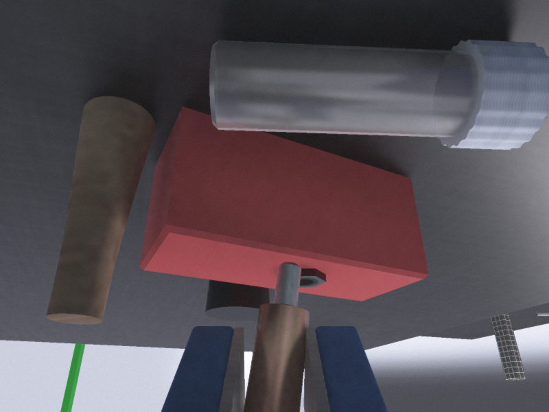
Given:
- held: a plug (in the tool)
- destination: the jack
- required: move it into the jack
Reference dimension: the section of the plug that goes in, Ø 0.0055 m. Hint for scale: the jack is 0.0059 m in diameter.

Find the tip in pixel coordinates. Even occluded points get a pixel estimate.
(290, 264)
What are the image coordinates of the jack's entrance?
(303, 282)
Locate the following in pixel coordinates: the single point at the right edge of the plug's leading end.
(298, 265)
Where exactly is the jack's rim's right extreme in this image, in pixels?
(314, 281)
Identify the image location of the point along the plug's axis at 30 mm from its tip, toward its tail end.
(272, 401)
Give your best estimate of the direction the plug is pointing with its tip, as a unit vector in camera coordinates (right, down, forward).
[0.14, -0.89, 0.43]
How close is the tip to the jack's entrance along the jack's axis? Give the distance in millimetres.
1.7 mm
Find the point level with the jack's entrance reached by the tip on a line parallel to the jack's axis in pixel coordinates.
(290, 257)
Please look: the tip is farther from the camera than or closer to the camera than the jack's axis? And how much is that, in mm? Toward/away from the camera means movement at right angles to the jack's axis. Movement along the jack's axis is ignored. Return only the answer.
closer, 20.3 mm
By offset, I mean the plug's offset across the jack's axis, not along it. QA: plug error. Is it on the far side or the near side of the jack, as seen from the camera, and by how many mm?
Near side, 20.3 mm
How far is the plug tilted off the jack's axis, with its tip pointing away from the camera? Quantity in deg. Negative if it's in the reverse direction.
-1
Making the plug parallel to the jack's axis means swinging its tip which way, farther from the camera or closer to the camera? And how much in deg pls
farther, 1 degree
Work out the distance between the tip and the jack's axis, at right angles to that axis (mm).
20.6 mm
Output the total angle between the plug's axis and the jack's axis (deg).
8 degrees
